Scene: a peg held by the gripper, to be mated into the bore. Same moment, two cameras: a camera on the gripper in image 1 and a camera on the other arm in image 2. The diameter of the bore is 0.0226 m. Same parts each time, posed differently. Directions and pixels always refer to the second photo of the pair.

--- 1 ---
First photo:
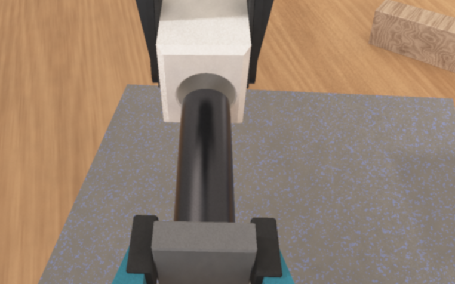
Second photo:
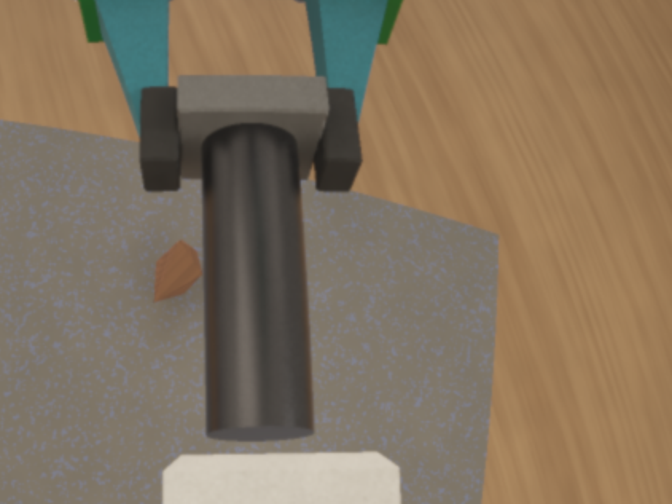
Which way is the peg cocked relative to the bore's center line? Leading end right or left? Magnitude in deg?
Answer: 0 degrees
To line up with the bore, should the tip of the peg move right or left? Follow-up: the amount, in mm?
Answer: 0 mm
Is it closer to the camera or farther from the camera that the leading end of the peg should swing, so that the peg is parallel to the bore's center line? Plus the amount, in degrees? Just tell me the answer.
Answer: 0 degrees
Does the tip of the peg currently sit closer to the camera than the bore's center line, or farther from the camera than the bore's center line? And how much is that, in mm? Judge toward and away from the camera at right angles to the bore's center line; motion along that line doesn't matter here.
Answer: 0 mm
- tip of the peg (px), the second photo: (260, 434)

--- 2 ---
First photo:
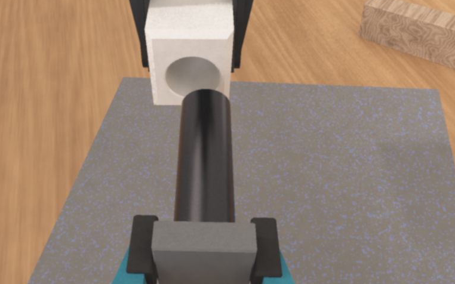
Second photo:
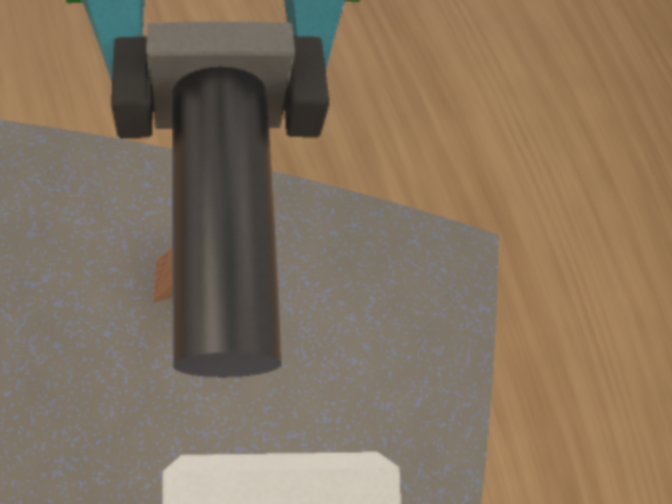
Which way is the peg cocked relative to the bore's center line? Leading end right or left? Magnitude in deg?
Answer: 0 degrees
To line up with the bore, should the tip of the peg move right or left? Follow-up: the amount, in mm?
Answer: right, 5 mm
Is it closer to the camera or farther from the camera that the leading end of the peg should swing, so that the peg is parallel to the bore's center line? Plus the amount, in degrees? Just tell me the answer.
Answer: 0 degrees
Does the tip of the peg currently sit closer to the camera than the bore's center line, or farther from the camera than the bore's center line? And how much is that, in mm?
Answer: closer, 2 mm
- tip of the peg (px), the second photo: (227, 365)

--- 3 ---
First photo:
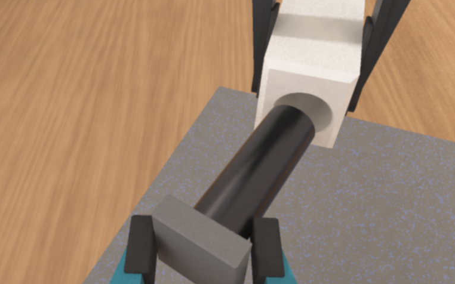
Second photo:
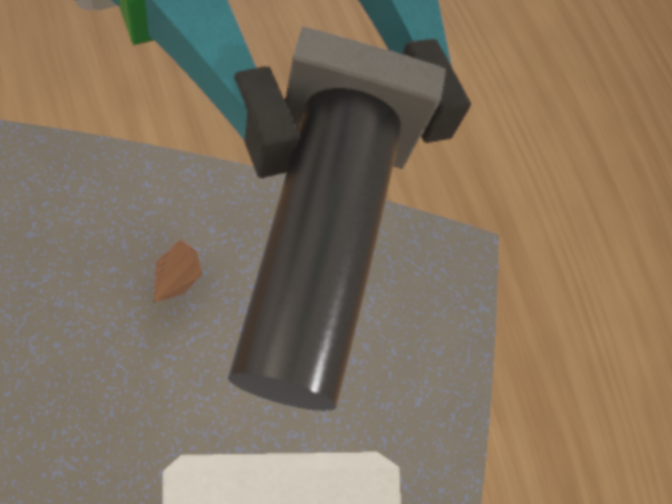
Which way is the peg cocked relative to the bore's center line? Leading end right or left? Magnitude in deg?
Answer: left, 17 degrees
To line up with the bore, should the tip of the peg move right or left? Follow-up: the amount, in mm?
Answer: left, 4 mm
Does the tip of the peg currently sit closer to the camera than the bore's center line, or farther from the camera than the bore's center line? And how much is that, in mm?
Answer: closer, 5 mm
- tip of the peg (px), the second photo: (281, 393)

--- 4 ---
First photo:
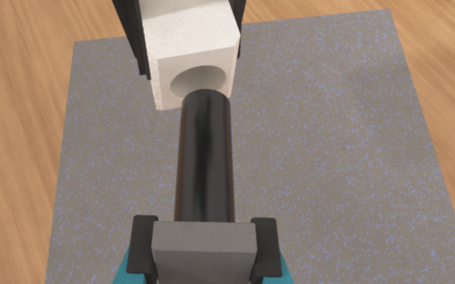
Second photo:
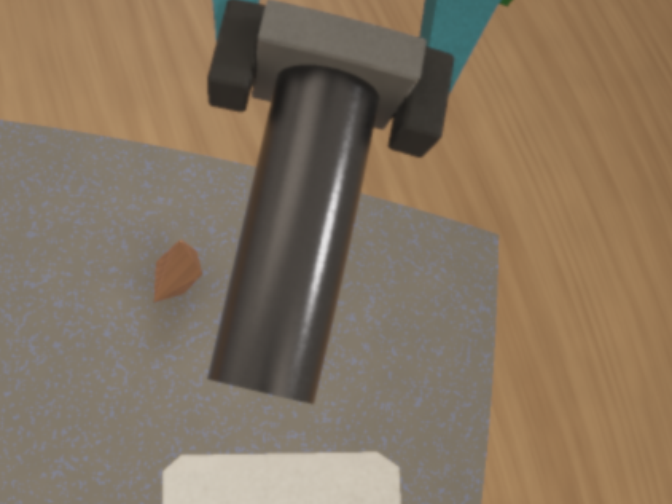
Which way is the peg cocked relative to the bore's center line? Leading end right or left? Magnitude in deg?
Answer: left, 15 degrees
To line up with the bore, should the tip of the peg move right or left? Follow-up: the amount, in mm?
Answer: 0 mm
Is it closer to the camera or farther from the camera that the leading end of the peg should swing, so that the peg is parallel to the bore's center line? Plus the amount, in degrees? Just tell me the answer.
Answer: closer, 12 degrees
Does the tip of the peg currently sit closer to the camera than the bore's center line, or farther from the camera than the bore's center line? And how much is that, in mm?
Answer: closer, 3 mm
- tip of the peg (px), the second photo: (260, 391)

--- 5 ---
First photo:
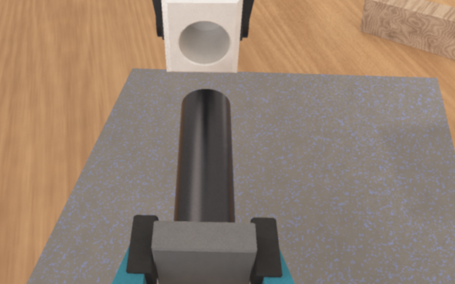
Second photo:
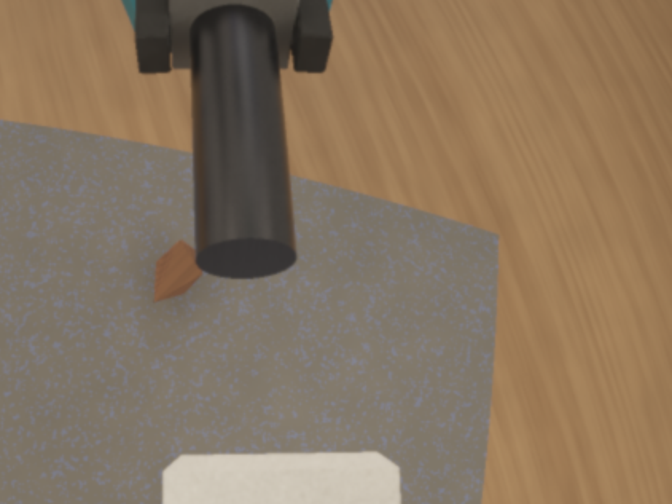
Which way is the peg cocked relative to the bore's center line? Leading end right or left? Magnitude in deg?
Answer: right, 1 degree
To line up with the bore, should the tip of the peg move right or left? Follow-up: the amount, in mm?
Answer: right, 2 mm
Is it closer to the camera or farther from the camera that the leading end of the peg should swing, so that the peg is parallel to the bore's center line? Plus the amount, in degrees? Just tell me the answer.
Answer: farther, 2 degrees
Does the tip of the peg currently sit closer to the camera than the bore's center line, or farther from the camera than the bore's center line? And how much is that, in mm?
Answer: farther, 1 mm
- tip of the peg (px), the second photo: (246, 259)

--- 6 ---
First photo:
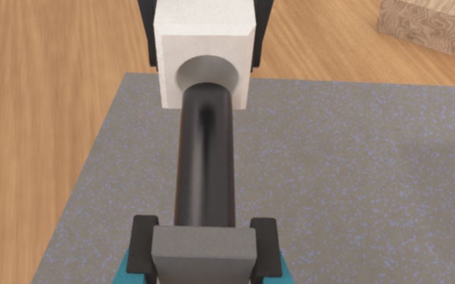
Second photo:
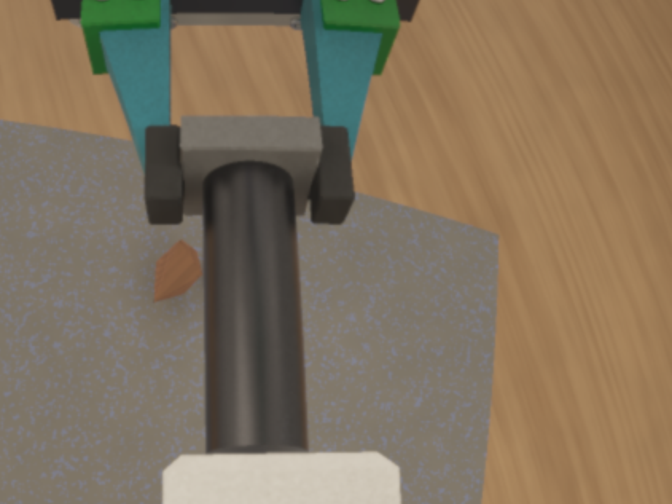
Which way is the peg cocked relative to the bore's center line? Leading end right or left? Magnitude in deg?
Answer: 0 degrees
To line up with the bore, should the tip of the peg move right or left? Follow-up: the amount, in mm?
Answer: right, 1 mm
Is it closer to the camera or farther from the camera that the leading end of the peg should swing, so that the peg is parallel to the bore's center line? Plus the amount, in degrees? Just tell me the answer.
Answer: farther, 4 degrees
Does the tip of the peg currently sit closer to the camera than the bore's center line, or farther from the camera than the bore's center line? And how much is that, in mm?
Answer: farther, 7 mm
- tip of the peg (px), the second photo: (257, 454)
